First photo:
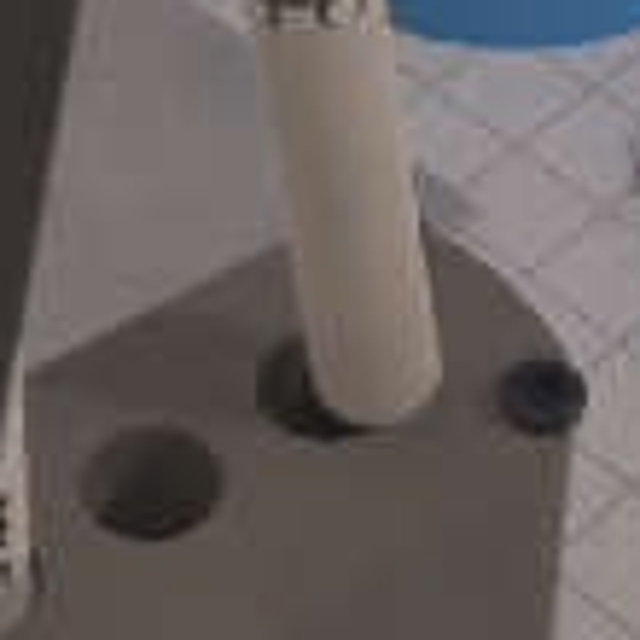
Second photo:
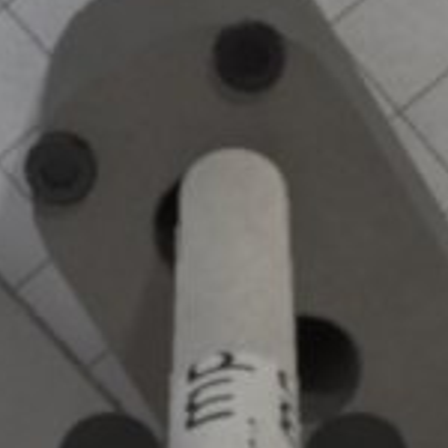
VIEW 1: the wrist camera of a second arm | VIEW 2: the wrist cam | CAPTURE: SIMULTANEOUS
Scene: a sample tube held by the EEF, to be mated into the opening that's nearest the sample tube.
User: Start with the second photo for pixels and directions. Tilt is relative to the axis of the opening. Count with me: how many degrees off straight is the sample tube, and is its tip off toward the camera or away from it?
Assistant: 8 degrees, toward the camera.
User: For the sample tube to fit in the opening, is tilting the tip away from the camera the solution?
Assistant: Yes
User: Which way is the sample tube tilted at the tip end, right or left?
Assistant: Right
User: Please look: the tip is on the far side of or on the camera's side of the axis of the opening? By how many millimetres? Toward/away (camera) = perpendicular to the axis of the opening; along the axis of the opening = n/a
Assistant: Camera's side, 3.6 mm
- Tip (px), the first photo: (378, 381)
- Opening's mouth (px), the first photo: (325, 382)
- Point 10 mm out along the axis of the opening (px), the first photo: (328, 293)
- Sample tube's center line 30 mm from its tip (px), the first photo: (330, 96)
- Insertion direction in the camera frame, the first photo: [-0.02, 0.80, 0.60]
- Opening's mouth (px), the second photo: (212, 229)
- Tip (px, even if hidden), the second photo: (233, 194)
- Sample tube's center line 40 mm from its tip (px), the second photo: (234, 403)
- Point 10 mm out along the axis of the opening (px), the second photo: (215, 261)
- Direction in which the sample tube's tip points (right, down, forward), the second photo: [0.03, -0.43, 0.90]
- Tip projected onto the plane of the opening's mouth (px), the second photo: (232, 188)
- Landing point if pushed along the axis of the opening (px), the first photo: (377, 398)
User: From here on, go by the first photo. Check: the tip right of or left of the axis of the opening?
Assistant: Right
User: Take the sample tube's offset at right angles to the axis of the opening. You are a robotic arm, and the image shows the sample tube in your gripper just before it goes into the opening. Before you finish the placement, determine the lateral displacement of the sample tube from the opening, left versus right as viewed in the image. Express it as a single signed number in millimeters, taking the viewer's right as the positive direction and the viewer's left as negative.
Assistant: +4.0 mm
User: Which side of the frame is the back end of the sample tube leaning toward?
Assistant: Left
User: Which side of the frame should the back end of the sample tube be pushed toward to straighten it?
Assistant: Right
